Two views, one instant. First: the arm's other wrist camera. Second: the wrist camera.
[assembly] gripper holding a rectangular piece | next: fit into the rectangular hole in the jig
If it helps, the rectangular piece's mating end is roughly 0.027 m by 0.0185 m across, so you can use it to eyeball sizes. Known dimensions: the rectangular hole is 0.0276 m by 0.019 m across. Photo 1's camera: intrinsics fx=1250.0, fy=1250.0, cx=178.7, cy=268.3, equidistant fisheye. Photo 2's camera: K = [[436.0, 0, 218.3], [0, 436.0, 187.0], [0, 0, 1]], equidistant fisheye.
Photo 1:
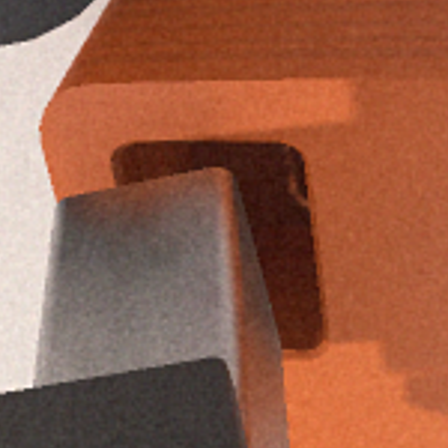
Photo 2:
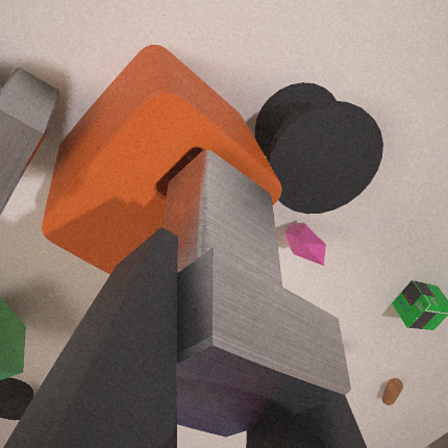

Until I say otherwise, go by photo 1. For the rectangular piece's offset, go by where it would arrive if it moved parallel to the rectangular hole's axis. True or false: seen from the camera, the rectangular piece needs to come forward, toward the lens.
True
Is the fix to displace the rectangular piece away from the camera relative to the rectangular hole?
No
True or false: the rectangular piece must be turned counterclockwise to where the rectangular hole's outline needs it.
False
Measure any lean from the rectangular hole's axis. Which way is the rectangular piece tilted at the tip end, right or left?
Left
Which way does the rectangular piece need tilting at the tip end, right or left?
Right
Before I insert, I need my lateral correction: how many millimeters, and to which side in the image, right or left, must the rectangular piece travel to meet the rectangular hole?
4.2 mm, right
